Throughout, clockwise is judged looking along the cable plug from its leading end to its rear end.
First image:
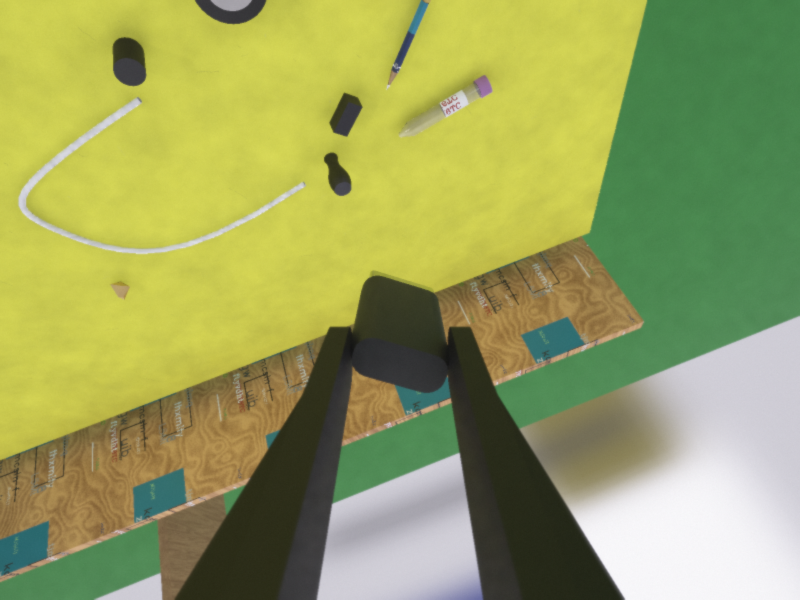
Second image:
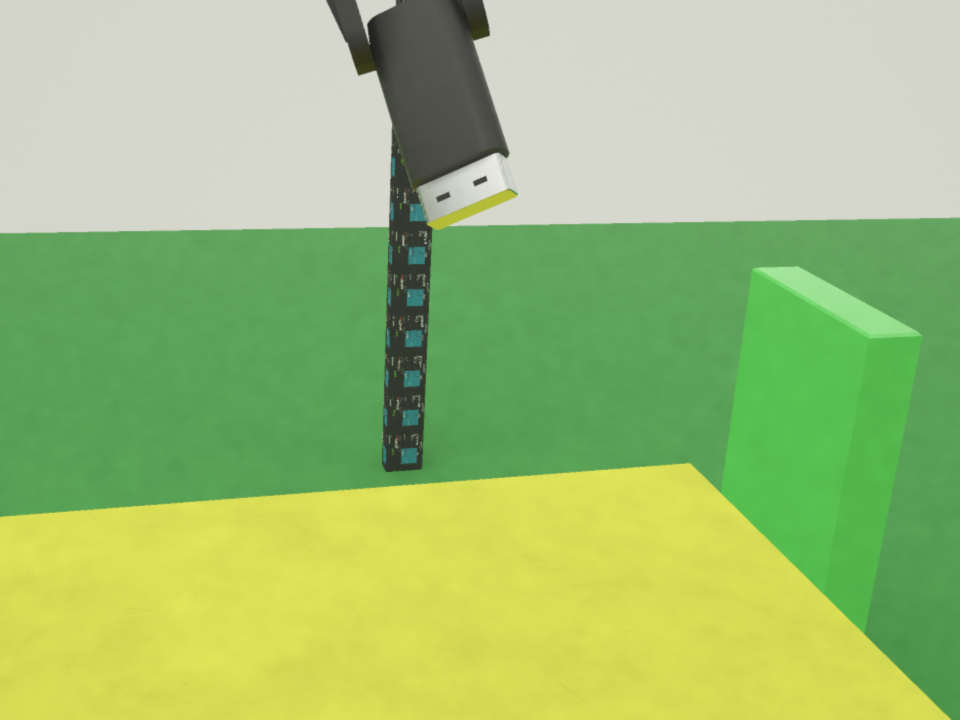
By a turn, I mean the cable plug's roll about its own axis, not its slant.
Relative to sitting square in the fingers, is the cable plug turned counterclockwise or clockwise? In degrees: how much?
counterclockwise, 18 deg
